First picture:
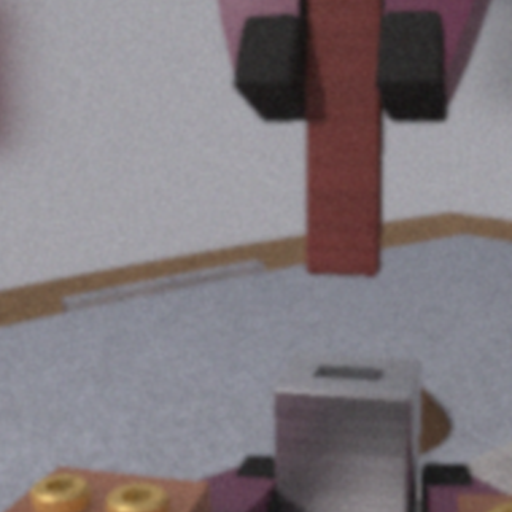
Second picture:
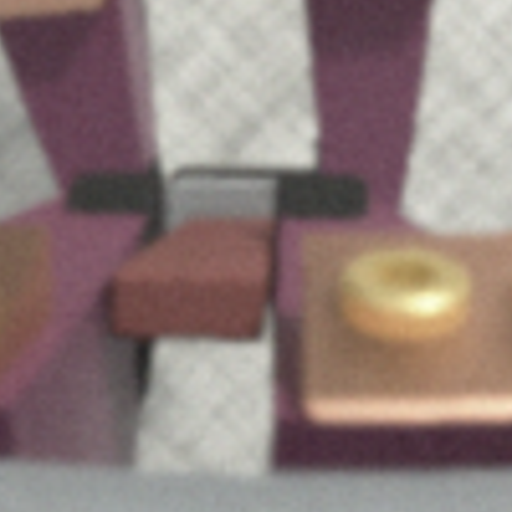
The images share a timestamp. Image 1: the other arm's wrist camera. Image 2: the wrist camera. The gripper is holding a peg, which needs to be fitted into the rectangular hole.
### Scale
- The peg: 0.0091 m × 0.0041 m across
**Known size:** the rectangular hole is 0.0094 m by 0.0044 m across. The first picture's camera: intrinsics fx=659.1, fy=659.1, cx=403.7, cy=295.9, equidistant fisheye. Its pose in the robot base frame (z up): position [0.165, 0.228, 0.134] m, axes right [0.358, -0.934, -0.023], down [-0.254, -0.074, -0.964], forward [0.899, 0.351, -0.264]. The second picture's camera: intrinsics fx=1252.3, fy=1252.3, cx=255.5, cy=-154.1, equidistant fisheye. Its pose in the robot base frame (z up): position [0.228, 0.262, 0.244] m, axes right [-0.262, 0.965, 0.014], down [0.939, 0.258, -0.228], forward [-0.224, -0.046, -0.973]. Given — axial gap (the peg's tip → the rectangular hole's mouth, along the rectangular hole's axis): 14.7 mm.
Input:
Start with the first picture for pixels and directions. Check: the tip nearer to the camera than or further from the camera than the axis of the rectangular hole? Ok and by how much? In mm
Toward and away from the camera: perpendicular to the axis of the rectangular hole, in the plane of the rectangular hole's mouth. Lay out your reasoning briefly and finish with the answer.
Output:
Tip at [344, 272], rectangular hole at [349, 373]
Gap along the axis ≈ 14.7 mm
Pushed straight in, it lands at [345, 379]
Its miss has a component of 6.7 px nearer to the camera
Scale that way ≈ 2.81 px/mm
Offset = 6.7 / 2.81 = 2.4 mm
Answer: nearer, 2.4 mm
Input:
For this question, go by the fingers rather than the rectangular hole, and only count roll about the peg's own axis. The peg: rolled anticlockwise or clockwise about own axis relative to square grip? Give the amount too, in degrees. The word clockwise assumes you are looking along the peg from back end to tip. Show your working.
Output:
Across its tip, its midline runs from [309, 271] to [379, 274]
Square in the fingers, that would run from [309, 271] to [379, 274]
So it's rolled about 0°
Answer: 0°
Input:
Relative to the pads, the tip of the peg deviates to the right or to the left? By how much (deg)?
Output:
0°
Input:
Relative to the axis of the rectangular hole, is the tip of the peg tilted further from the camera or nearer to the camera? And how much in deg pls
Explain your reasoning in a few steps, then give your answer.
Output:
If it were straight, the peg would be seen about 77° from end-on
It's seen about 76° from end-on
Its back end leans 77 - 76 = 1° nearer to the camera, so its tip points further from the camera
Answer: further, 1°
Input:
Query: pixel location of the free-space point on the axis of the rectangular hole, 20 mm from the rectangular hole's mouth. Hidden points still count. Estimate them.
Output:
[348, 228]
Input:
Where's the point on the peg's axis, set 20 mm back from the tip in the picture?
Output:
[345, 114]
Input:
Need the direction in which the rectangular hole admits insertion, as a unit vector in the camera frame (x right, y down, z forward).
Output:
[-0.02, 0.96, 0.27]
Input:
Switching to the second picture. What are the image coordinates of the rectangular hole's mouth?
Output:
[238, 247]
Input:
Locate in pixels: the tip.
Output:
[232, 237]
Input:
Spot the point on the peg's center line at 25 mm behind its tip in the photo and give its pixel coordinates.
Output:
[217, 260]
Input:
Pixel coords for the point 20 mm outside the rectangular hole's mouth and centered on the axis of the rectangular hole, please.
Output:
[229, 266]
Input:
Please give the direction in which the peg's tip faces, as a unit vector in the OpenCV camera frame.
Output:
[0.03, 0.23, 0.97]
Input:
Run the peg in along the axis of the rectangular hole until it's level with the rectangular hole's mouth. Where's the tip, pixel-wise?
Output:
[238, 226]
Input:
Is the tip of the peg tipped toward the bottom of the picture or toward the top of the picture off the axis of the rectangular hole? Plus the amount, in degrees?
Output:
0°
